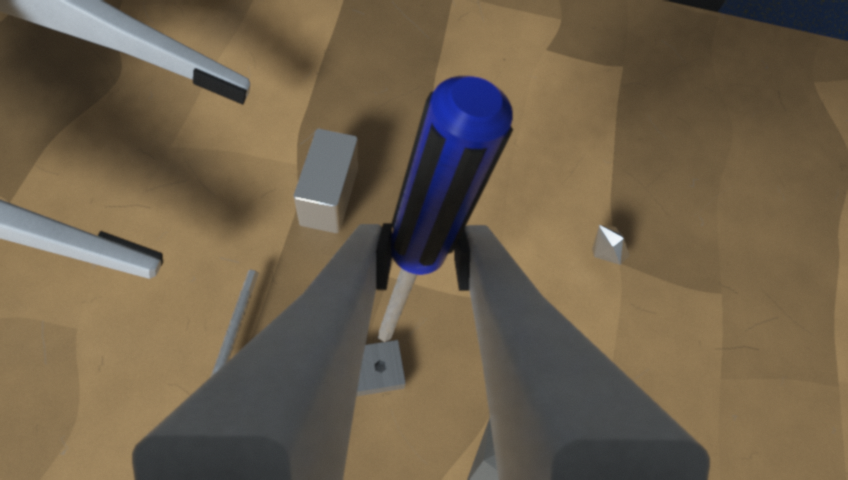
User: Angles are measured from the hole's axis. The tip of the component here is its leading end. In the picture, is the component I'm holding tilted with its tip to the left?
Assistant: Yes
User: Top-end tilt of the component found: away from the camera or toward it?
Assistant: The top end is tilted 2° away from the camera.
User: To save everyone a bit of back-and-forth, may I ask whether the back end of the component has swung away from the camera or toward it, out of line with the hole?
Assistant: Away
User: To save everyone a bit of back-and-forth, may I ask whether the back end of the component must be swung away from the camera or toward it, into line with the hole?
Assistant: Toward
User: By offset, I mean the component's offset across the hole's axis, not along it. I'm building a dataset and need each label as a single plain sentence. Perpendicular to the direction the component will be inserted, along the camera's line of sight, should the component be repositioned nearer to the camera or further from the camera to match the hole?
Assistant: It should be repositioned further from the camera.
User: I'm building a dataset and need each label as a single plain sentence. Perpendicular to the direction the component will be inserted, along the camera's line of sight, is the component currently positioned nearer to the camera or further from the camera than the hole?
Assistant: It is positioned nearer to the camera.
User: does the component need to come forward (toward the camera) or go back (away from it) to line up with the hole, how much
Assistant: back, 0.7 mm
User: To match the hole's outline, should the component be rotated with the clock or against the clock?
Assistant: against
